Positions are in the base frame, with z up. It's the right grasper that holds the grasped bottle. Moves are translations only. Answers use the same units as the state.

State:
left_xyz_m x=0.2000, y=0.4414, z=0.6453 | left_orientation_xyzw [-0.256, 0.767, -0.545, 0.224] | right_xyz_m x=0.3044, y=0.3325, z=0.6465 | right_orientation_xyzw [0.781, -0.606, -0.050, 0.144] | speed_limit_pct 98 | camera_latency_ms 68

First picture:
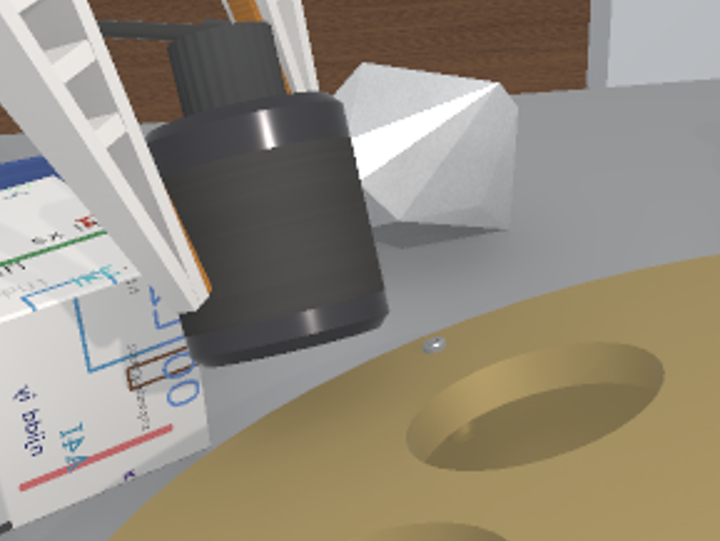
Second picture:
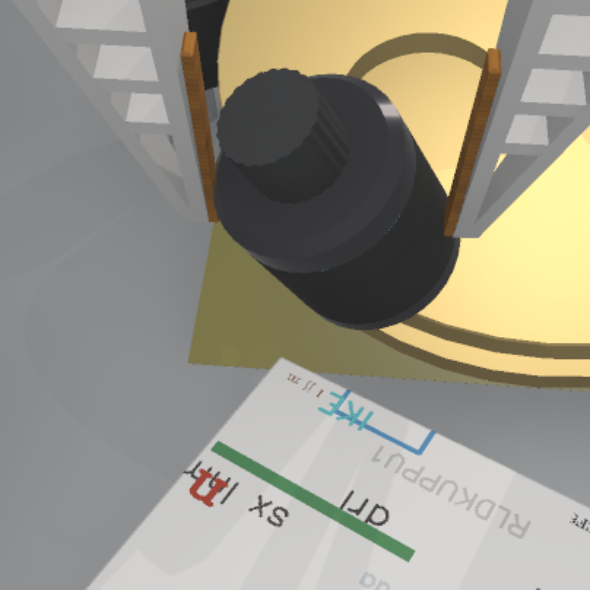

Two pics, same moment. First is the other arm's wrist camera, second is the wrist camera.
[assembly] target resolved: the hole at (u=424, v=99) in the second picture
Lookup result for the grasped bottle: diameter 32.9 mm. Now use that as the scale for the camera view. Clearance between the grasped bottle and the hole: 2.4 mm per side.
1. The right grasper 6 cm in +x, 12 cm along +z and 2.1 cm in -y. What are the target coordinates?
x=0.3644, y=0.3115, z=0.7665
